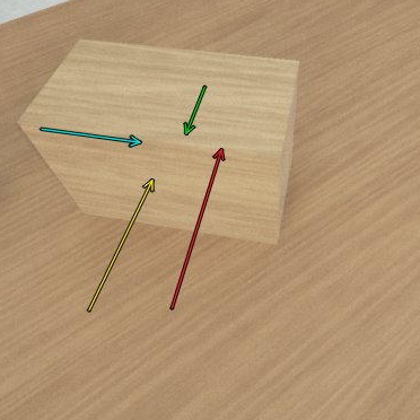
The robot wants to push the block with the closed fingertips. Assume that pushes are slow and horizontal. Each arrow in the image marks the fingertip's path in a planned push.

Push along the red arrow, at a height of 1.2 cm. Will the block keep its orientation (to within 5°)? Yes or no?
No
